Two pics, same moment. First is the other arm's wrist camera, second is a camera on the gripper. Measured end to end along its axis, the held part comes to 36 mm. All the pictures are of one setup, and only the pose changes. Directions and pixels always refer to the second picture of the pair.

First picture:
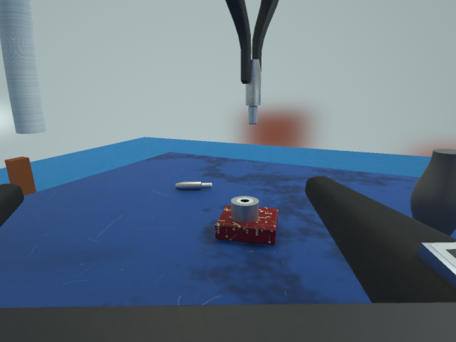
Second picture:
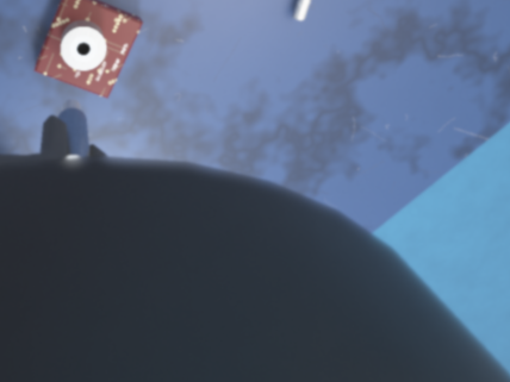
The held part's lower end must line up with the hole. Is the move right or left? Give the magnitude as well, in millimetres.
5.5 mm right
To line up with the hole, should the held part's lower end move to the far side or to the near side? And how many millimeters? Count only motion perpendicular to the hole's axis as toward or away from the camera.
2.7 mm to the near side

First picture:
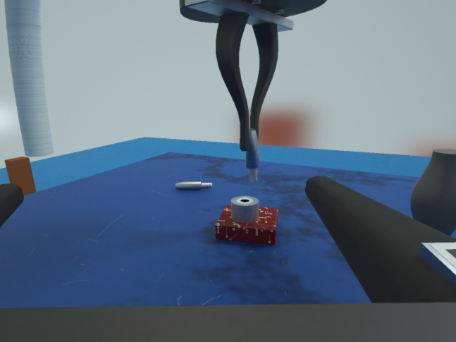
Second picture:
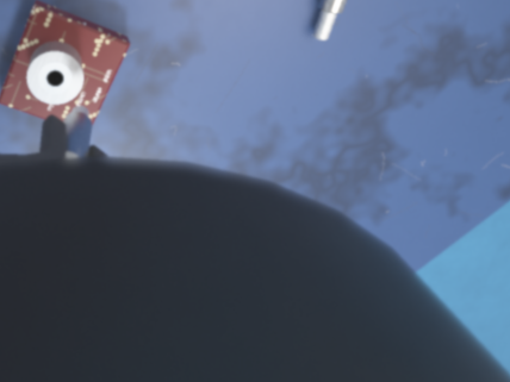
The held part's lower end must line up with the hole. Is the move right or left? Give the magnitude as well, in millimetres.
8.0 mm left
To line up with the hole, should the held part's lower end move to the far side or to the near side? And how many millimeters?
7.6 mm to the near side
